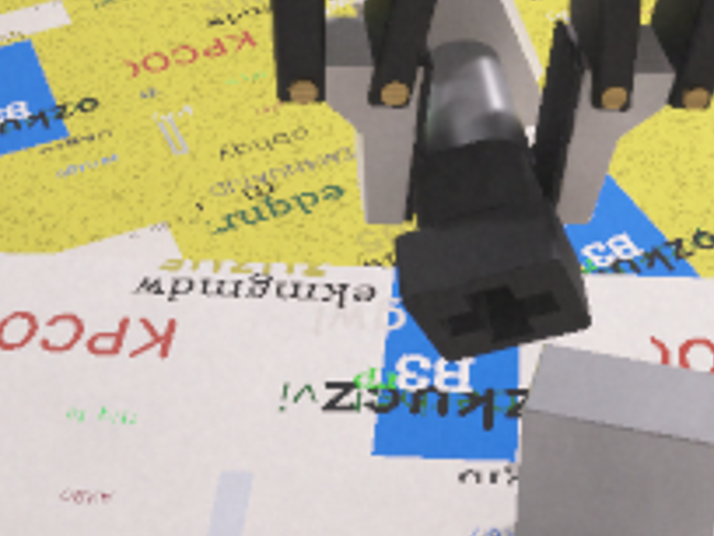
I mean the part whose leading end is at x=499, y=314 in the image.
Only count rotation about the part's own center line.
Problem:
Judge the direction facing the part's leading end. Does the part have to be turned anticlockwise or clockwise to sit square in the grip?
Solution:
Clockwise
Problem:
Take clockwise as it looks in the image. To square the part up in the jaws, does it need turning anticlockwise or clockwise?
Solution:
Clockwise
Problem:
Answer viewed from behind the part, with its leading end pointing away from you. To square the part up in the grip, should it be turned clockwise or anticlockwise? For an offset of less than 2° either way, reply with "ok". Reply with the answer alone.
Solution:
Anticlockwise
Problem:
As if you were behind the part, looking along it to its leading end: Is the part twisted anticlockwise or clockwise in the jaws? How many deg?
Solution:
Clockwise, 26.2°
